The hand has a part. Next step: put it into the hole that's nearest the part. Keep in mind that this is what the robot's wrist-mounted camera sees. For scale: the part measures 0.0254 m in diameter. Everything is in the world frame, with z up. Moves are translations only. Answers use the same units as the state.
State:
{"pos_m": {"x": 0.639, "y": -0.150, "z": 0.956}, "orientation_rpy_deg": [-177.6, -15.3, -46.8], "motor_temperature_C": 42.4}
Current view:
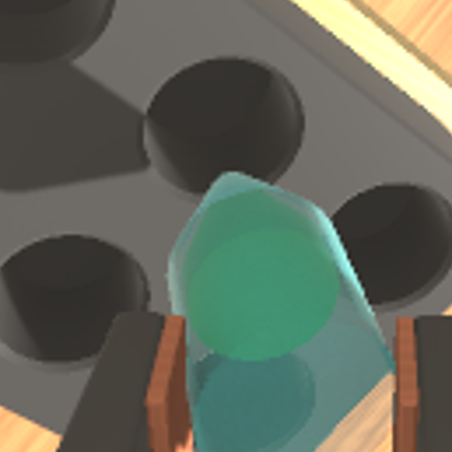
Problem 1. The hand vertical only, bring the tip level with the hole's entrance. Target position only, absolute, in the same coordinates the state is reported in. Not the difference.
{"x": 0.639, "y": -0.150, "z": 0.946}

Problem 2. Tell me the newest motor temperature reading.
42.4 C
